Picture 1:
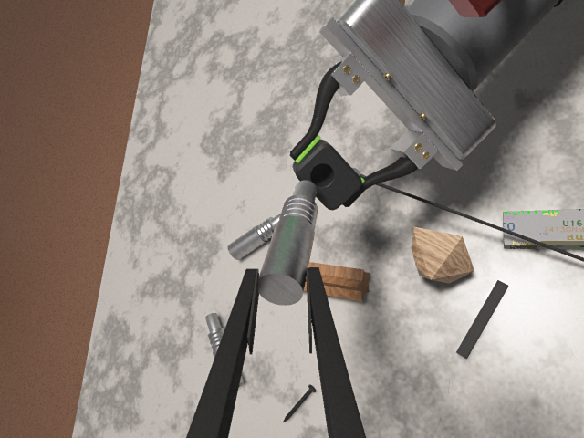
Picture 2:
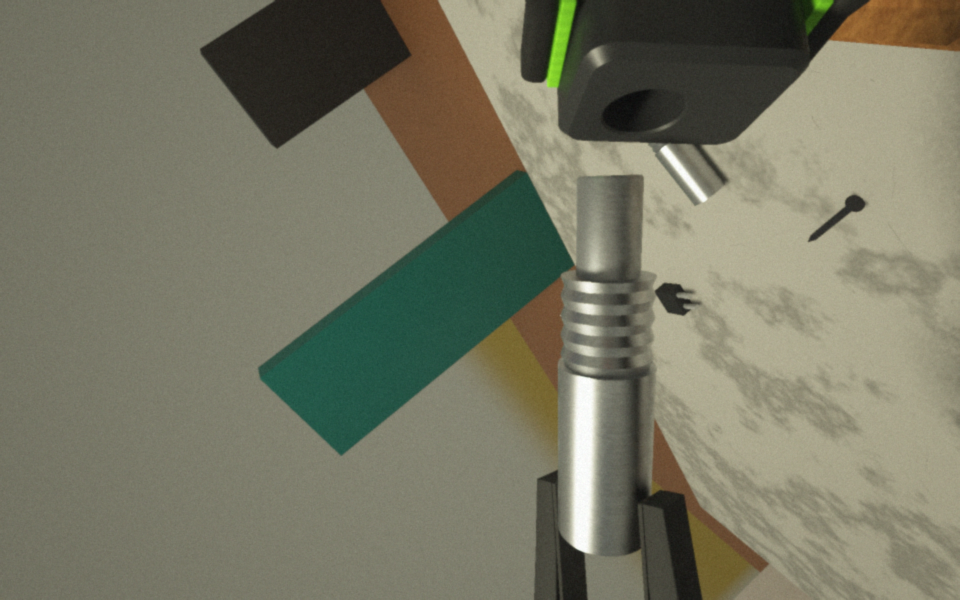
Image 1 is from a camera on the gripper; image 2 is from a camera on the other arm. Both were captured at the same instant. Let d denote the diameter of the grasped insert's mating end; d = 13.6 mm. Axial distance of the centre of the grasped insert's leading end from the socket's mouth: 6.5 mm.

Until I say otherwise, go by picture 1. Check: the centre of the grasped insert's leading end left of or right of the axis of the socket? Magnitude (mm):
left, 11 mm
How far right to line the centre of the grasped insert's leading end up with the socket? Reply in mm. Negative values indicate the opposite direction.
11
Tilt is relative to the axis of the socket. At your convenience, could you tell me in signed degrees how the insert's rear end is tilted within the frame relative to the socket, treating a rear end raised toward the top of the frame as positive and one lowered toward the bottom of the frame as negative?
-19°
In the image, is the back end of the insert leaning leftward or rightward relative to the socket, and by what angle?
Leftward, 15°
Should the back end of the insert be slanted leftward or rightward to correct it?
It should be slanted rightward.
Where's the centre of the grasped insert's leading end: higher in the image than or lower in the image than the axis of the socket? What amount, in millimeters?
lower, 7 mm
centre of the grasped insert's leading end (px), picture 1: (306, 189)
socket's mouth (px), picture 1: (322, 175)
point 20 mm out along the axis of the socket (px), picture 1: (328, 183)
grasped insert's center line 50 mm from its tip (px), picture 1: (291, 242)
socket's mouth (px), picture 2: (643, 113)
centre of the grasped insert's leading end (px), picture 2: (610, 175)
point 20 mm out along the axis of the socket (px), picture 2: (650, 214)
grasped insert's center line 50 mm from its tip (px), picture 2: (605, 401)
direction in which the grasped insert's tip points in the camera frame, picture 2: [-0.03, -0.98, -0.21]
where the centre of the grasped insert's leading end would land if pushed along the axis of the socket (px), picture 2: (608, 146)
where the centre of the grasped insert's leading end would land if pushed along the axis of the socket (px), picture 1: (304, 186)
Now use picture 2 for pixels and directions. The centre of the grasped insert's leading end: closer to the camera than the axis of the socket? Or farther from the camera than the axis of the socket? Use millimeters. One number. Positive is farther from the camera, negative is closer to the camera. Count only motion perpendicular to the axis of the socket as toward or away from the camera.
11
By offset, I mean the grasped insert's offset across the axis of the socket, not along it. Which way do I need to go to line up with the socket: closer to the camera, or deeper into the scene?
Closer to the camera.
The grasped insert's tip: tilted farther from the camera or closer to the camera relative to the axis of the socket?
closer
